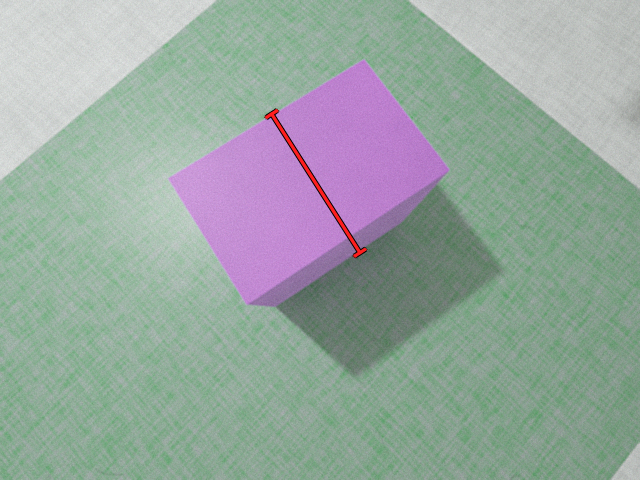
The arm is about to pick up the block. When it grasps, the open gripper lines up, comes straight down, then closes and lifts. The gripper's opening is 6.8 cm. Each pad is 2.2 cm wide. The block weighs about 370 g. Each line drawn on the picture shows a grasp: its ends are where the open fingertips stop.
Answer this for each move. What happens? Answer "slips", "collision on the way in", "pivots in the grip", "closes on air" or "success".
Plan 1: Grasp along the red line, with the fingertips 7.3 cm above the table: success
